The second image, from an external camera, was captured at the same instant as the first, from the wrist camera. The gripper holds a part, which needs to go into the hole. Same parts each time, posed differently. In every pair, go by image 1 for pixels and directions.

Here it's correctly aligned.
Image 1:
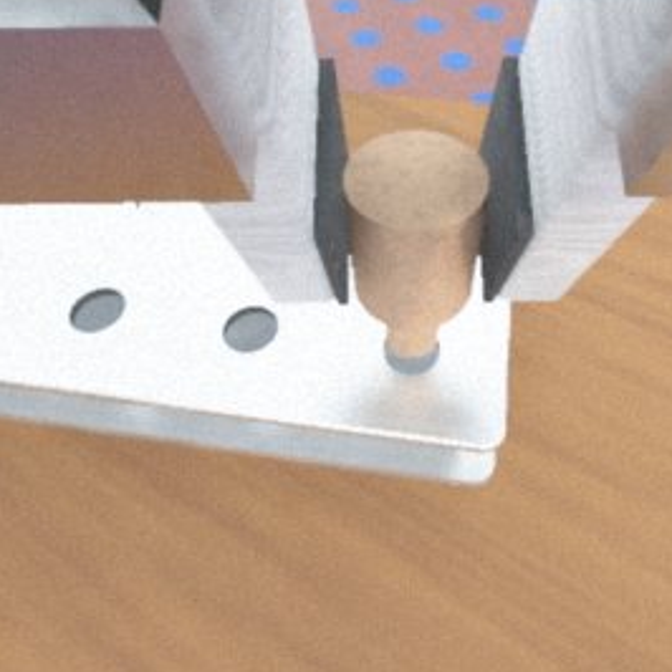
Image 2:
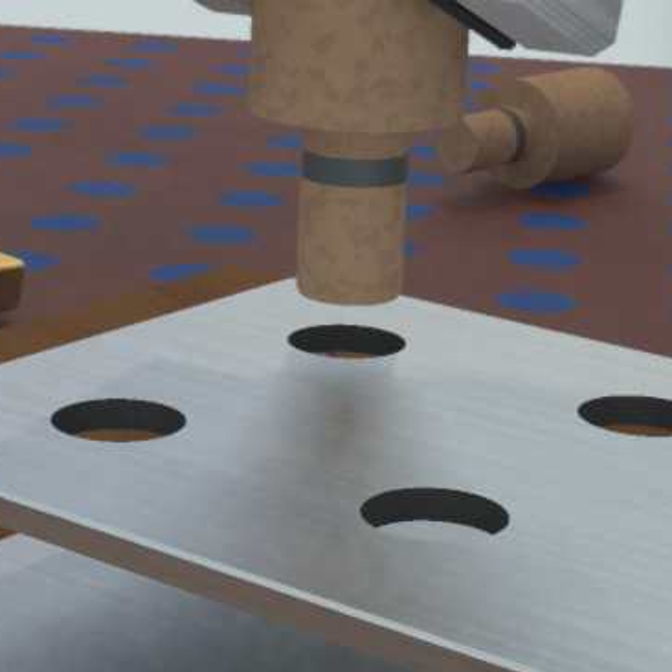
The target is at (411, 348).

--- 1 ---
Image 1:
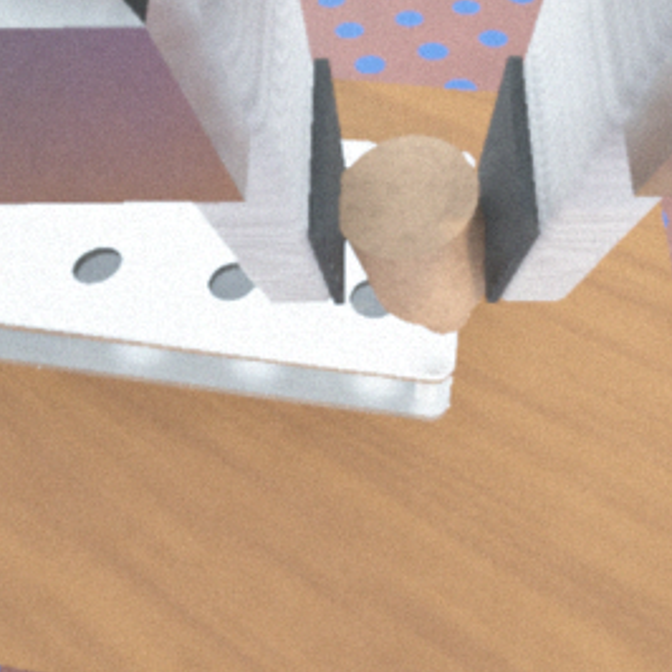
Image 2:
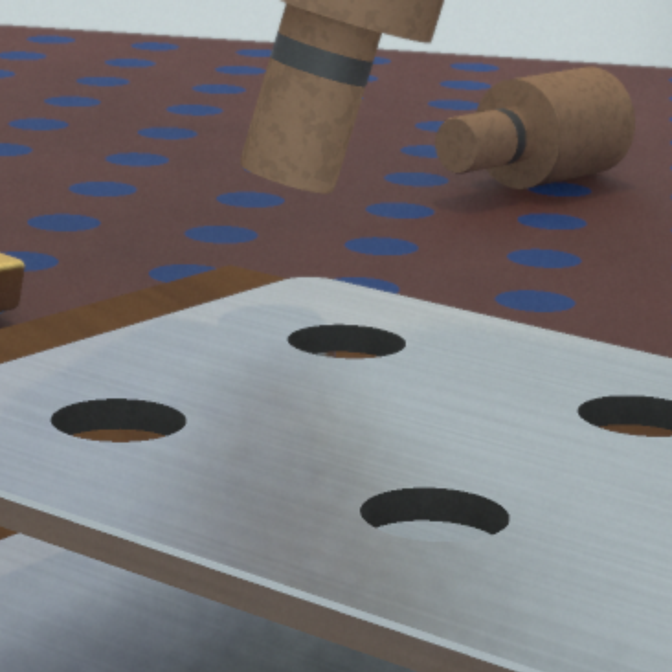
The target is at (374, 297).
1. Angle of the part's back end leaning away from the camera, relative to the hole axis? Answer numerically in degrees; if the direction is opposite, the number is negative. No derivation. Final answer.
-11
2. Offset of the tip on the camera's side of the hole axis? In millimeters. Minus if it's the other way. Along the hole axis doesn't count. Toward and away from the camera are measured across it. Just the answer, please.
11.9
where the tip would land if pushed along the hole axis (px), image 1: (440, 344)

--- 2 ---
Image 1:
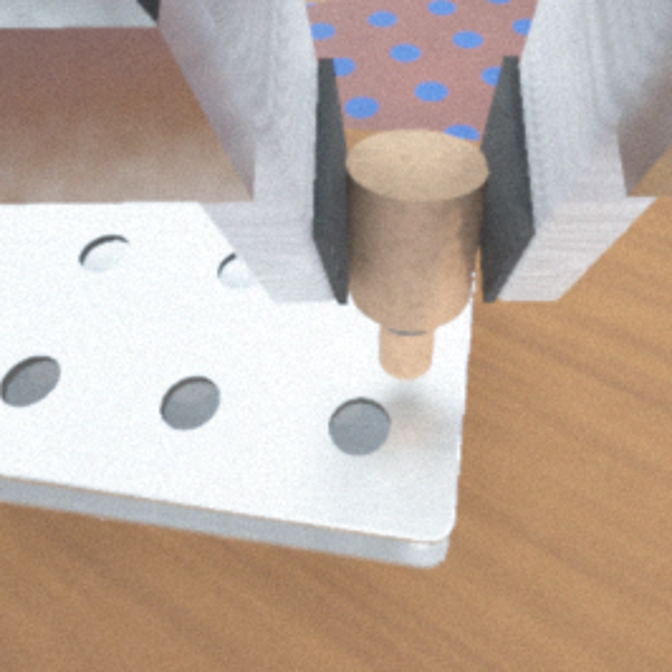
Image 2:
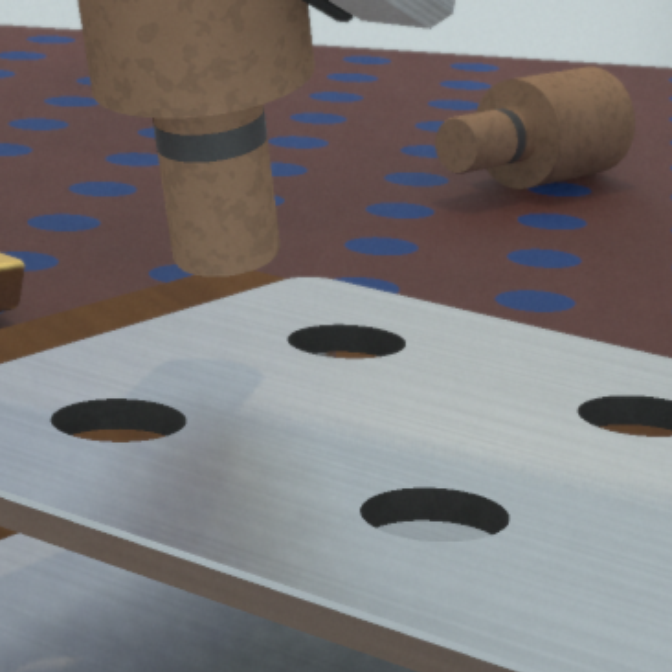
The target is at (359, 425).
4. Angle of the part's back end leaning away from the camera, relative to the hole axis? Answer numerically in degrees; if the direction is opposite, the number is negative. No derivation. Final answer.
12
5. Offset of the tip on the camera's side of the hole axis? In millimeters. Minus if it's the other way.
-8.3
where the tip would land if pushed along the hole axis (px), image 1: (405, 383)

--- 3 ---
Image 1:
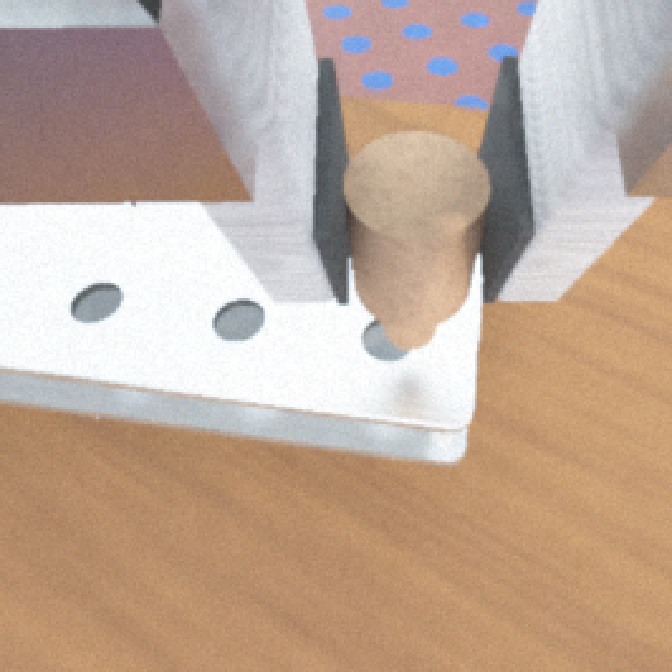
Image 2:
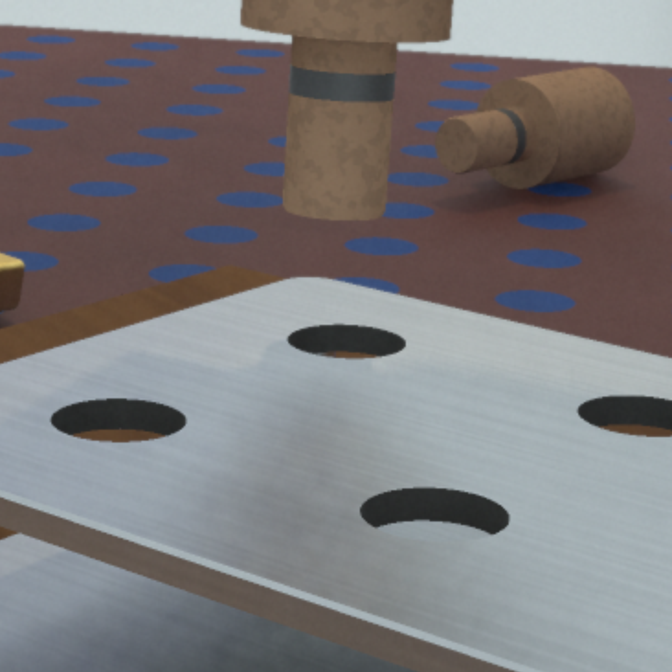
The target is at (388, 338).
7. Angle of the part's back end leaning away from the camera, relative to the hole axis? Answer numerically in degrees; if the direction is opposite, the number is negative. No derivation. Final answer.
-4
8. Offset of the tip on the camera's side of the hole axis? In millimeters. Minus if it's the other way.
4.7
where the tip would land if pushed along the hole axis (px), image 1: (409, 357)

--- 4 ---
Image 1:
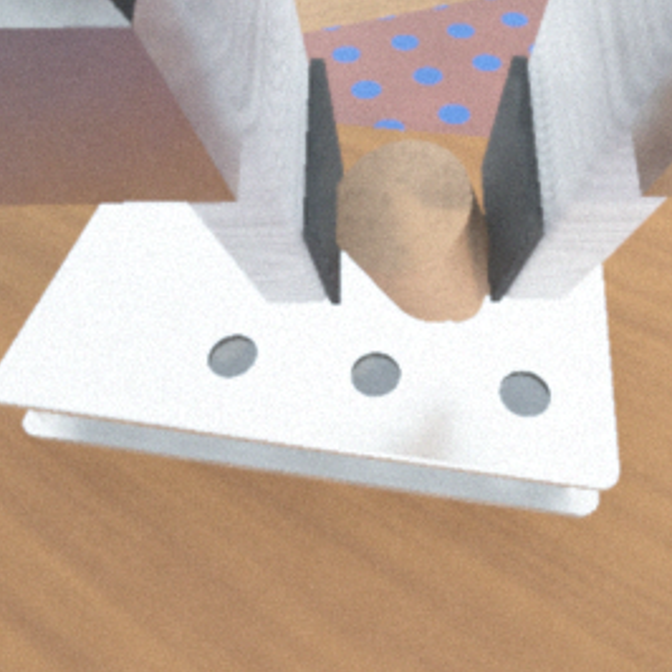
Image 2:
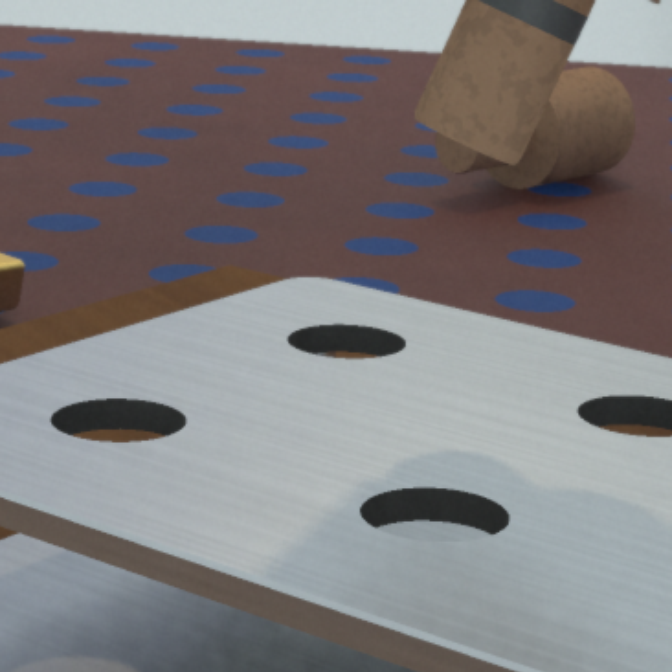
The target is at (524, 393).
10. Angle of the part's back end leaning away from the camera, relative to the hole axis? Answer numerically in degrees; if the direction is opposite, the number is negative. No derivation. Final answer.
-20
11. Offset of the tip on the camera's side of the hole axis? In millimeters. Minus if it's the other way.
-4.0
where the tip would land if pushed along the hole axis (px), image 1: (451, 358)

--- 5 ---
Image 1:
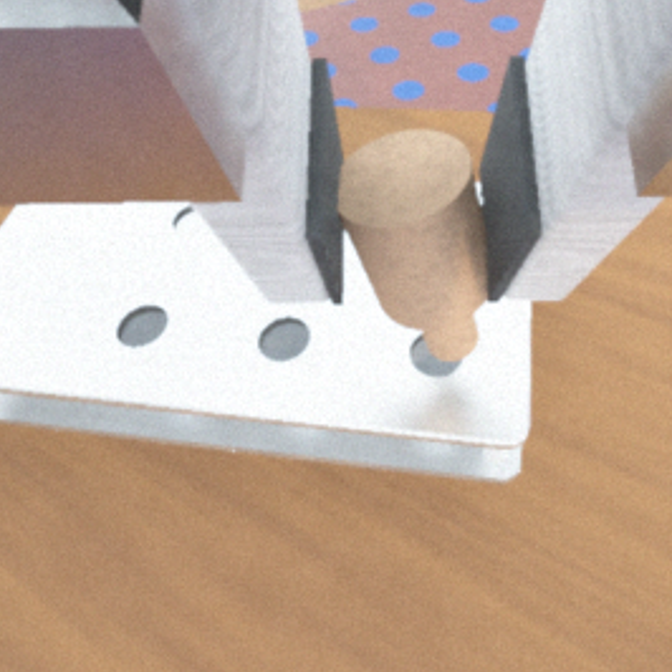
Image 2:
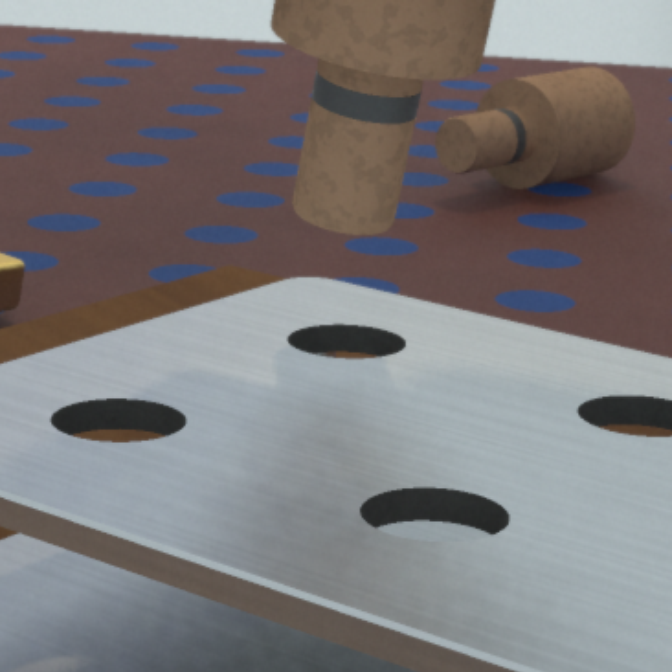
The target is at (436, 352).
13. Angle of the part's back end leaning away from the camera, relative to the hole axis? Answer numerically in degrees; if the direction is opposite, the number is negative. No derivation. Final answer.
2
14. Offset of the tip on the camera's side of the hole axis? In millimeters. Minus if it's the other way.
4.0
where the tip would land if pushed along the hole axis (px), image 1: (453, 369)
